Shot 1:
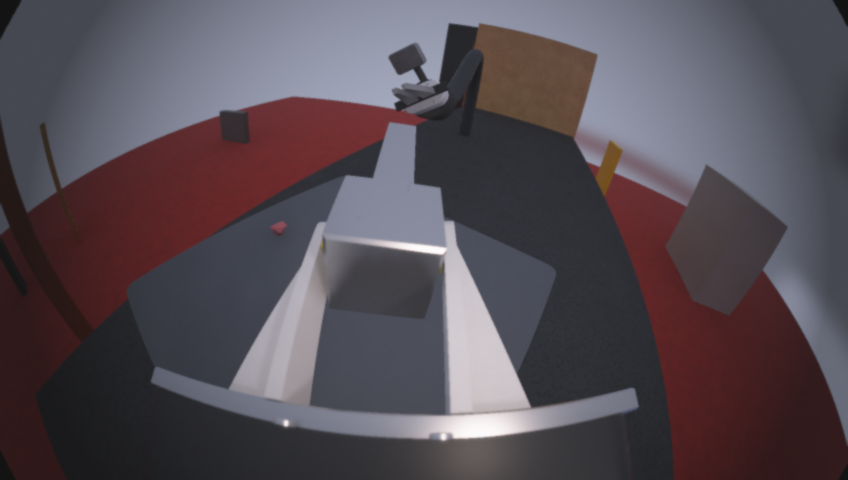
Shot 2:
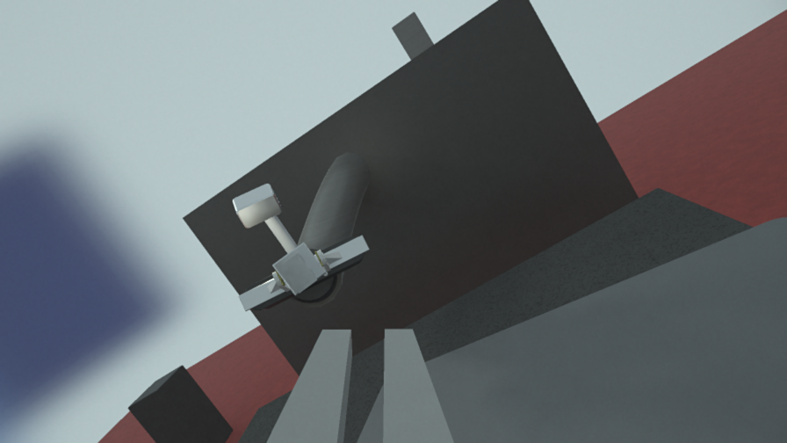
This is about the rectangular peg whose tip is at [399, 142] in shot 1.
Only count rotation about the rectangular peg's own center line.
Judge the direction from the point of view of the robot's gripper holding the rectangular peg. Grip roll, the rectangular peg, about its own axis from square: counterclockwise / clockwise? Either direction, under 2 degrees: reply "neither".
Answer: clockwise

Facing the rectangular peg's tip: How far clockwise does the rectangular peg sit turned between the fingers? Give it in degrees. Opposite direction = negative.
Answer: -11

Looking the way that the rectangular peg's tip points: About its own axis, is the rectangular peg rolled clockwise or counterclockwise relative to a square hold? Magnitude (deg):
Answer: clockwise, 11 degrees

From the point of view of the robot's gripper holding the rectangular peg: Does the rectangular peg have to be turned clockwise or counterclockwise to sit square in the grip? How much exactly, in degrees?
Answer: counterclockwise, 11 degrees
